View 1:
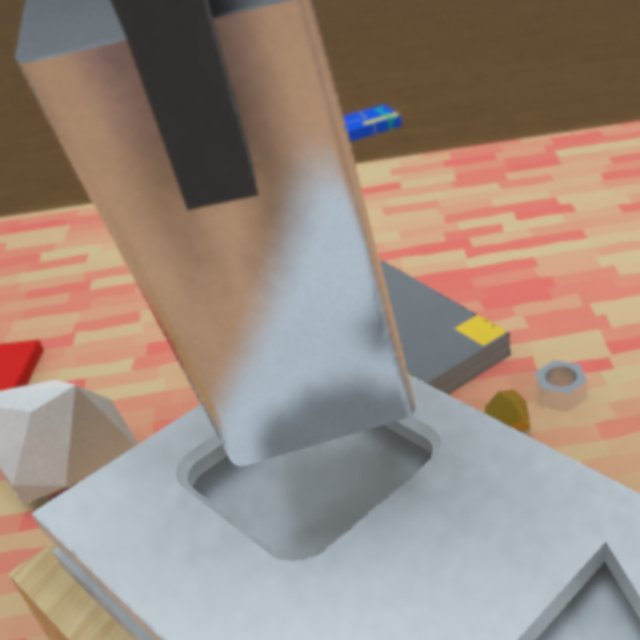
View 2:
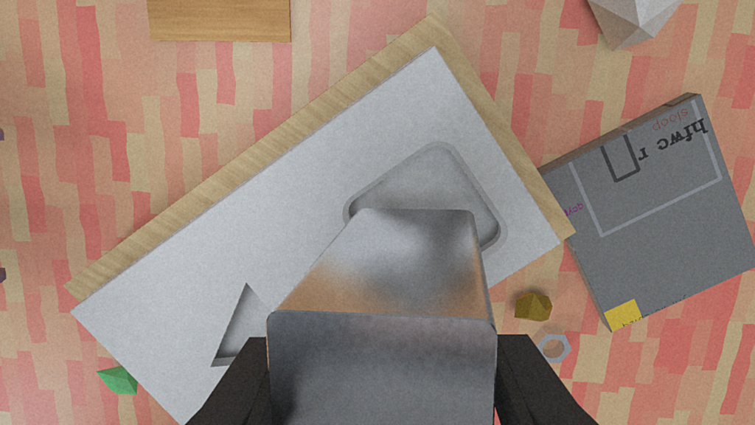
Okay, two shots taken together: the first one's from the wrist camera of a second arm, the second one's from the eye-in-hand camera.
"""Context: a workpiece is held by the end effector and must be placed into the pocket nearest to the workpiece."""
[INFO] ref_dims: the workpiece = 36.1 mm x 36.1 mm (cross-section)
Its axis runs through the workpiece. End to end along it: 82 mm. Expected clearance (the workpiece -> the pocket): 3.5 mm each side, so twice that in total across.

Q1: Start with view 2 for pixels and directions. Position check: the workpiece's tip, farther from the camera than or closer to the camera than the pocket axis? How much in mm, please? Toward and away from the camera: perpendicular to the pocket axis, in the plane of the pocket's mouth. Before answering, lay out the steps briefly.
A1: View 2: tip at [413, 266], pocket at [425, 223]
View 1: tip at [312, 375], pocket at [308, 455]
Let g be the gap along the axis, d the offset away from view 2's camera, and s the offset to the right in view 2
s ≈ -7.1 mm
In view 2 it looks 11.4 mm out along the axis: 0.32 g + 0.94 d + 0.06 s = 11.4
In view 1 it looks 15.4 mm out along the axis: 0.74 g + 0.12 d + 0.66 s = 15.4
Solving: g = 26.6 mm, d = 3.5 mm
So: Farther, 3.5 mm

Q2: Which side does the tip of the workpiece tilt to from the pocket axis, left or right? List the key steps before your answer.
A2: Tip at [413, 266]
50 mm back along its center line: [398, 335]
If it were straight, that would be at [430, 354]
The difference has a component of 27.0 px left
At about 4.58 px/mm, that's 27.0 / 4.58 = 5.9 mm
Its back end leans asin(5.9 / 50) = 7° that way, so its tip points right
So: Right

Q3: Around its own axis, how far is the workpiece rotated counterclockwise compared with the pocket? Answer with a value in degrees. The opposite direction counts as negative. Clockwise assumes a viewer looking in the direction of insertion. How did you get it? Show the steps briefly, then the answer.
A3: Across its tip, its midline runs from [356, 264] to [473, 267]
Matched to the pocket, that would run from [366, 295] to [463, 235]
So it's rolled about 34° clockwise
So: -34

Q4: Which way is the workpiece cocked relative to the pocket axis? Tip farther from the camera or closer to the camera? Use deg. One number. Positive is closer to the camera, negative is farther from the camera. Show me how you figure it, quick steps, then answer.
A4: Tip at [413, 266]
50 mm back along its center line: [398, 335]
If it were straight, that would be at [430, 354]
The difference has a component of 23.8 px closer to the camera
At about 4.06 px/mm, that's 23.8 / 4.06 = 5.9 mm
Its back end leans asin(5.9 / 50) = 7° that way, so its tip points farther from the camera
So: -7

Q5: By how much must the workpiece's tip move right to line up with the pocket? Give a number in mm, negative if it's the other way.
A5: 7.1

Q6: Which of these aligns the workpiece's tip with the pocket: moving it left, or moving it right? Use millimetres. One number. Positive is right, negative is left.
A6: 7.1
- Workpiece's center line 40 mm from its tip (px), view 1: [253, 218]
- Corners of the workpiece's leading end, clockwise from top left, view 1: [217, 339], [380, 294], [419, 415], [231, 470]
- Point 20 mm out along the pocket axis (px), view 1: [291, 387]
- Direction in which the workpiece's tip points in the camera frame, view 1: [0.12, 0.68, 0.73]
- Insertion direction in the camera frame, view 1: [0.07, 0.79, 0.61]
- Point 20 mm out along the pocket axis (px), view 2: [431, 243]
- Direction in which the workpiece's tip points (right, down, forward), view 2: [0.14, -0.20, 0.97]
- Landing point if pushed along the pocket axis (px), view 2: [408, 237]
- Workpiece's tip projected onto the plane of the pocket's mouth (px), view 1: [334, 469]
